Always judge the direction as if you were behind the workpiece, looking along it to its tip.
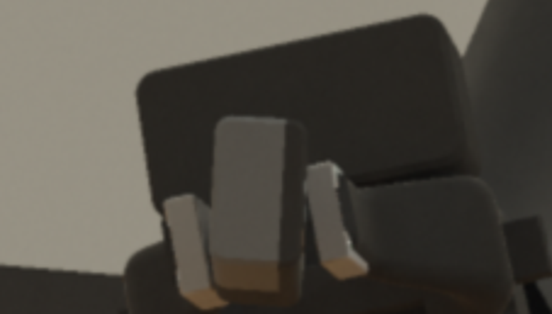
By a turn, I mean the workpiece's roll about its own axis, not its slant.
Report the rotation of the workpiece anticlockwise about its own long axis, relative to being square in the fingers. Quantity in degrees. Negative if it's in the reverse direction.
+15
